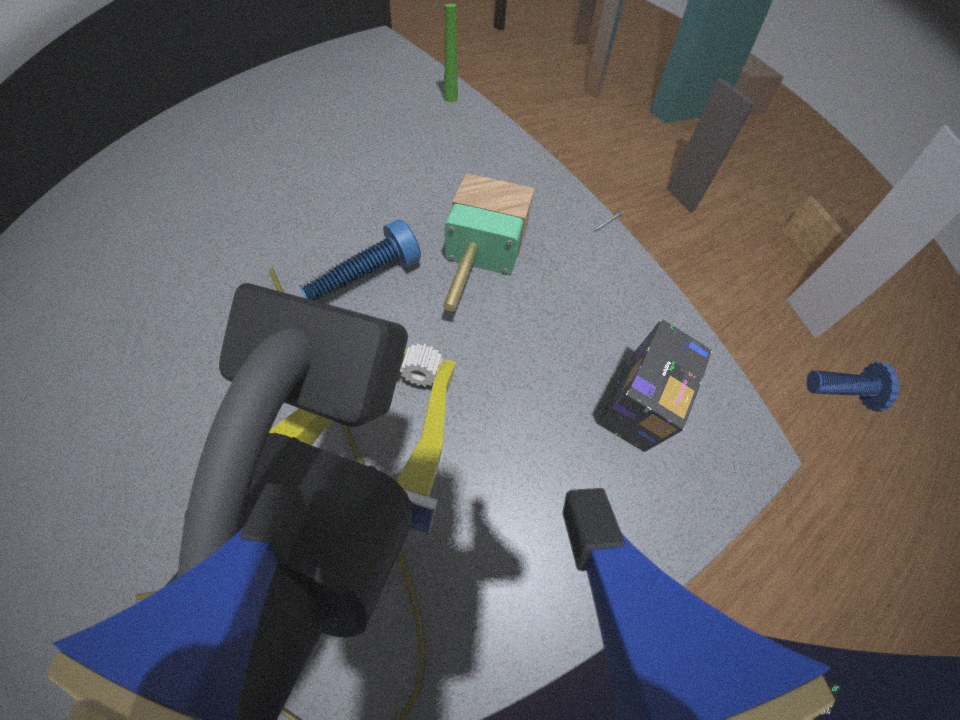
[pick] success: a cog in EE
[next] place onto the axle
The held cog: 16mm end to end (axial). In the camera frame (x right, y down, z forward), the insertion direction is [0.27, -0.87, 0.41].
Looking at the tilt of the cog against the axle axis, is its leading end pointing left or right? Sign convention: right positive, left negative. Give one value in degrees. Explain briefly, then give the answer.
Leading end at (424, 355)
10 mm back along its center line: (420, 367)
If it were straight, that would be at (419, 368)
The difference has a component of 0.8 px right
At about 1.54 px/mm, that's 0.8 / 1.54 = 0.5 mm
Its back end leans asin(0.5 / 10) = 3° that way, so its leading end points left
Answer: -3

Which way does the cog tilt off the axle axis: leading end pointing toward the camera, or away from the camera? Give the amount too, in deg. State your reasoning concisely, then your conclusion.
Leading end at (424, 355)
10 mm back along its center line: (420, 367)
If it were straight, that would be at (419, 368)
The difference has a component of 1.2 px toward the camera
At about 0.54 px/mm, that's 1.2 / 0.54 = 2.2 mm
Its back end leans asin(2.2 / 10) = 13° that way, so its leading end points away from the camera
Answer: 13 deg away

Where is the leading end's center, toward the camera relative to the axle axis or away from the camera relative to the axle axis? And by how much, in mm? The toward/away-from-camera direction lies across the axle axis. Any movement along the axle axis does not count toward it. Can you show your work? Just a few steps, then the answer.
Leading end at (424, 355), axle at (449, 307)
Gap along the axis ≈ 36.8 mm
Pushed straight on, it lands at (442, 309)
Its miss has a component of 4.4 px away from the camera
Scale that way ≈ 0.71 px/mm
Offset = 4.4 / 0.71 = 6.2 mm
Answer: 6.2 mm away

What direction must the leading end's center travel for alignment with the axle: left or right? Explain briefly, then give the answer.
Leading end at (424, 355), axle at (449, 307)
Gap along the axis ≈ 36.8 mm
Pushed straight on, it lands at (442, 309)
Its miss has a component of 5.7 px left
Scale that way ≈ 1.45 px/mm
Offset = 5.7 / 1.45 = 3.9 mm
Answer: right
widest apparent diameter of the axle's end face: 13 px
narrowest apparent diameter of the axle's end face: 6 px
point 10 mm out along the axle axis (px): (444, 319)
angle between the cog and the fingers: 29 deg
